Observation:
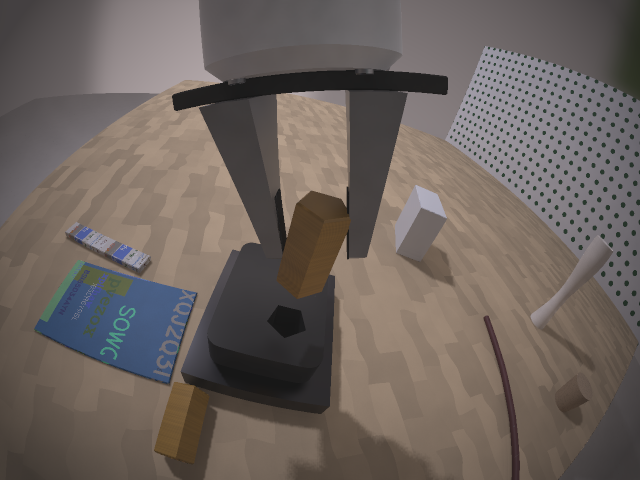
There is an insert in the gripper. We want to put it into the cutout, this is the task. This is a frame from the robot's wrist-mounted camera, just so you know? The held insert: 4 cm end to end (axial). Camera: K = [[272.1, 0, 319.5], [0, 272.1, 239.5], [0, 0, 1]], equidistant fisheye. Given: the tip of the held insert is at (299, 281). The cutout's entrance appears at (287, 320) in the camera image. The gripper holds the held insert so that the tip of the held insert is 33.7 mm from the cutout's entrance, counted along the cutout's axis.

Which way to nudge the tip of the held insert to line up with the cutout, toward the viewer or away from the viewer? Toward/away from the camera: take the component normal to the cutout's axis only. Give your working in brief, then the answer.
Leading end at (299, 281), cutout at (287, 320)
Gap along the axis ≈ 33.7 mm
Pushed straight in, it lands at (285, 323)
Its miss has a component of 2.9 px toward the viewer
Scale that way ≈ 1.52 px/mm
Offset = 2.9 / 1.52 = 1.9 mm
Answer: away
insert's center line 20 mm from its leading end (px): (311, 248)
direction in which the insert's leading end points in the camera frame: [-0.27, 0.76, 0.59]
